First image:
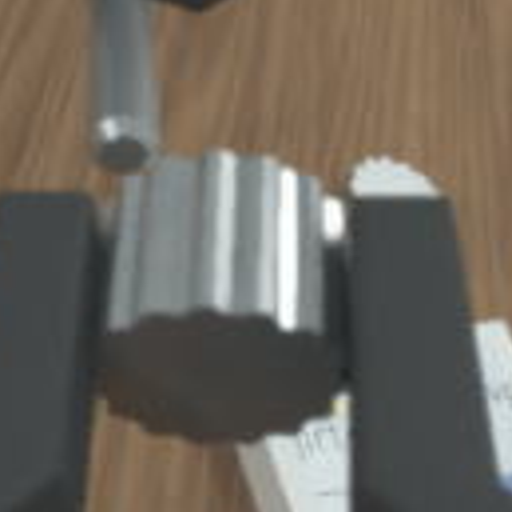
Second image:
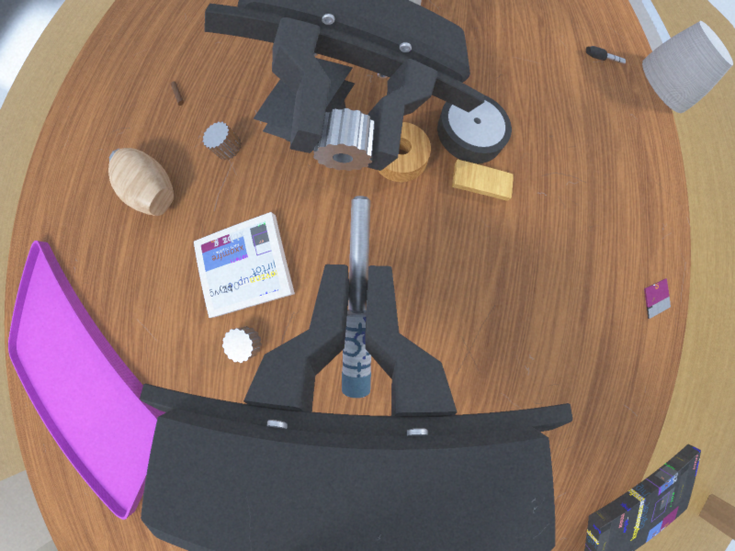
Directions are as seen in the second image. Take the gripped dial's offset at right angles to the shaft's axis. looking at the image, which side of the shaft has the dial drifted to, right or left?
left
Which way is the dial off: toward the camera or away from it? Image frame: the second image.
Toward the camera, 4.3 mm.
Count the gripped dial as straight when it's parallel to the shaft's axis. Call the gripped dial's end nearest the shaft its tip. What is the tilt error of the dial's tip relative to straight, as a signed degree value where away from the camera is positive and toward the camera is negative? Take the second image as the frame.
-12°
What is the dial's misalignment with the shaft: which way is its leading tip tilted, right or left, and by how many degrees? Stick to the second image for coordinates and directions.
Left, 3 degrees
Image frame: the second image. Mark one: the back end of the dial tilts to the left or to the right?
right
